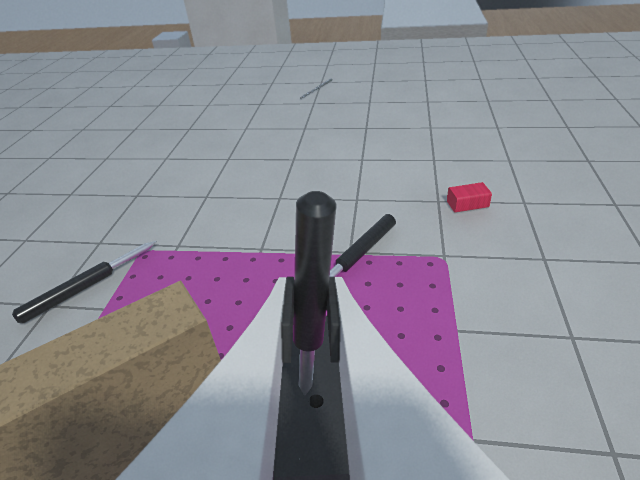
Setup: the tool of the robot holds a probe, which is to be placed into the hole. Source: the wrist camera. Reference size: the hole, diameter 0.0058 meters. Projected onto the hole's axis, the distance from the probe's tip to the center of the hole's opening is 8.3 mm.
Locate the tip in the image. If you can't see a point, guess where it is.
[304, 394]

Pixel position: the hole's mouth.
[316, 401]

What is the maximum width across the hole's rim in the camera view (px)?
15 px

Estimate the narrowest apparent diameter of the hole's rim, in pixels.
14 px

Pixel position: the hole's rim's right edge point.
[323, 401]

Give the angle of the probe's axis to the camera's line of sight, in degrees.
29°

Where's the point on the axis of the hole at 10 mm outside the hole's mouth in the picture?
[316, 386]

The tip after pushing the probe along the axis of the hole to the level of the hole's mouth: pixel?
[304, 406]

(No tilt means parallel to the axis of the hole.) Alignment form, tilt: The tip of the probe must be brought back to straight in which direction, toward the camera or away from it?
The tip must be brought back 2° toward the camera.

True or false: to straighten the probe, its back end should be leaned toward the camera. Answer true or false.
false

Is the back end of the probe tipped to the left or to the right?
right

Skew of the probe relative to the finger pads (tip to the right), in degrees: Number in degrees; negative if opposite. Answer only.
-2

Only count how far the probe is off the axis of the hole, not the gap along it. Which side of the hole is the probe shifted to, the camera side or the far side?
The camera side, 2.4 mm.

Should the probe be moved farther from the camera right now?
Yes
